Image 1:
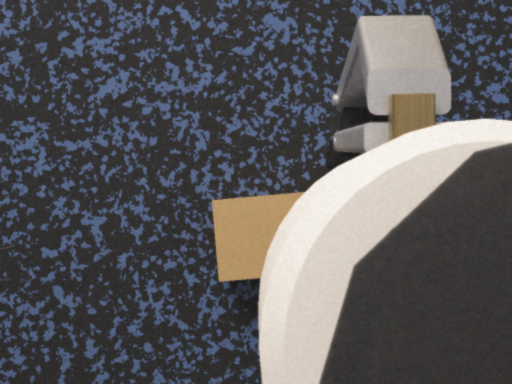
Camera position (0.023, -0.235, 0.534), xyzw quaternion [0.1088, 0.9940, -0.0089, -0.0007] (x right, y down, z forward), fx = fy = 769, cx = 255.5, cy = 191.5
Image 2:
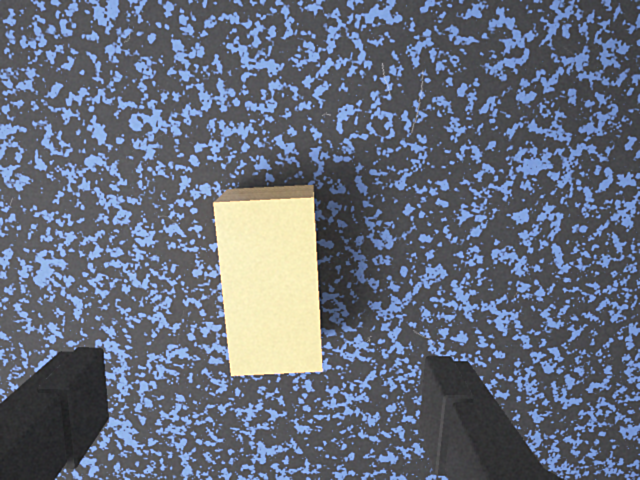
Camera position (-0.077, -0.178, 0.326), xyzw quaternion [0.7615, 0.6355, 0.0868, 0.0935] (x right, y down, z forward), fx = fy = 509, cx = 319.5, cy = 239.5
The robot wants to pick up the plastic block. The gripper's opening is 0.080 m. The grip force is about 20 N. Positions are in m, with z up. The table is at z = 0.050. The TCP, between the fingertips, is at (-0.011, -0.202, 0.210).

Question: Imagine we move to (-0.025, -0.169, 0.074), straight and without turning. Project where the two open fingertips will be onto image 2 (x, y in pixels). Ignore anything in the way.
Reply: (269, 206) and (427, 211)

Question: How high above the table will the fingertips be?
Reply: 0.024 m

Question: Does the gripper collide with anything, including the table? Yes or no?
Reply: Yes

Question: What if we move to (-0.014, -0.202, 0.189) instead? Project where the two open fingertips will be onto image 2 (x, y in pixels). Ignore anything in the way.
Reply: (132, 333) and (404, 340)
